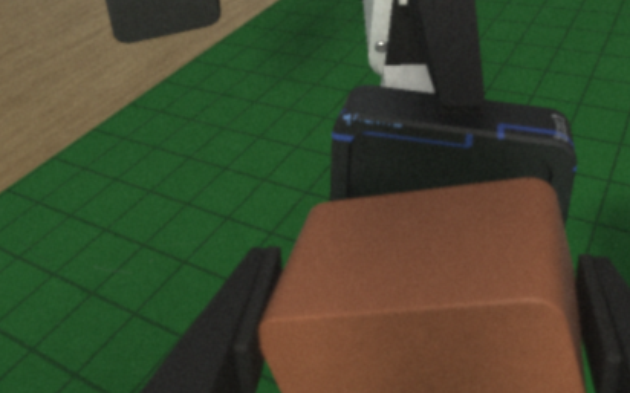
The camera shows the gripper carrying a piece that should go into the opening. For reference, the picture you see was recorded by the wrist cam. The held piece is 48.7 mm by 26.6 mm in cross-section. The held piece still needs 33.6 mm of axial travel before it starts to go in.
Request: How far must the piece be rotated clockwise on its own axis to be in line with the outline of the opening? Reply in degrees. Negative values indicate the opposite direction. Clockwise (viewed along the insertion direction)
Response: 19.1

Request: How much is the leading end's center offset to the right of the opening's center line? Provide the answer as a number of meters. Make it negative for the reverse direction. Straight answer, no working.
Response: 0.0001

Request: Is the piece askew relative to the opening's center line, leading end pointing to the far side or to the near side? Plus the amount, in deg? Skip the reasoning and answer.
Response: Near side, 2.7 degrees

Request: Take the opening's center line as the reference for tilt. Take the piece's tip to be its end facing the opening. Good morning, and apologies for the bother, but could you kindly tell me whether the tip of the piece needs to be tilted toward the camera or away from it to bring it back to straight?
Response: Away

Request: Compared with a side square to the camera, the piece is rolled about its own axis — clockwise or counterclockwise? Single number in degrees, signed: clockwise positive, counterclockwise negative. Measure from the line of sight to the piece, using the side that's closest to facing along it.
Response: -21.6

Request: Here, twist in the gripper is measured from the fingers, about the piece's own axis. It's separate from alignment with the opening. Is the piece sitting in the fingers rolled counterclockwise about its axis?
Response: Yes

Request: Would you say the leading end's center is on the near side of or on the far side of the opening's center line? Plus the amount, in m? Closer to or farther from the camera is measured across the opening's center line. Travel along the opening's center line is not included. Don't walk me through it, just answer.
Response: Near side, 0.0136 m

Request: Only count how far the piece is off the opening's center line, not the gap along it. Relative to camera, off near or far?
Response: Near

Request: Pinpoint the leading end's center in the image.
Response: (439, 245)

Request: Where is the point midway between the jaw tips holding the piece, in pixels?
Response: (428, 272)

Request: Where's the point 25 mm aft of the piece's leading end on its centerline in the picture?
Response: (419, 366)

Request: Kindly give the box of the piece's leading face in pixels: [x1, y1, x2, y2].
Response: [302, 173, 578, 306]

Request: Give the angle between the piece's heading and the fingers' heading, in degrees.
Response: 7.0 degrees

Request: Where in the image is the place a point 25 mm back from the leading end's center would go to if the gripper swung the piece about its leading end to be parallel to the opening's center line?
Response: (422, 361)

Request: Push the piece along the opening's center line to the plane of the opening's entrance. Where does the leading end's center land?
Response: (452, 146)

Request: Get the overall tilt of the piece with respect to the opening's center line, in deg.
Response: 2.9 degrees

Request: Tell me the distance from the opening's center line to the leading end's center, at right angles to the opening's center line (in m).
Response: 0.0136 m
